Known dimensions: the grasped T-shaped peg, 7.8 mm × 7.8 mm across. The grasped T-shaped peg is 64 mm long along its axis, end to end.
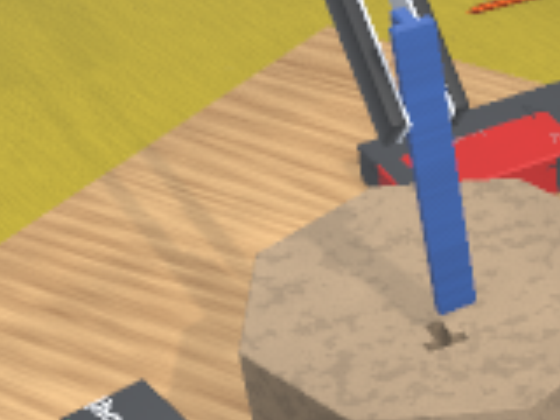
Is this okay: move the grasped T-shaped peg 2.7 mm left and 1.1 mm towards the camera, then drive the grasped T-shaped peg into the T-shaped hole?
Not yet. Swing the grasped T-shaped peg's top 2° right, pivoting on its tip. Then make that move, and guide it straight in.
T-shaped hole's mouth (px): (440, 333)
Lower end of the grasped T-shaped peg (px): (450, 300)
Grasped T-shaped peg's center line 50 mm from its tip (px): (416, 85)
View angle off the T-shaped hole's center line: 52°
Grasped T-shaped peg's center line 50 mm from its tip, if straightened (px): (427, 81)
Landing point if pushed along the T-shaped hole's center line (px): (453, 328)
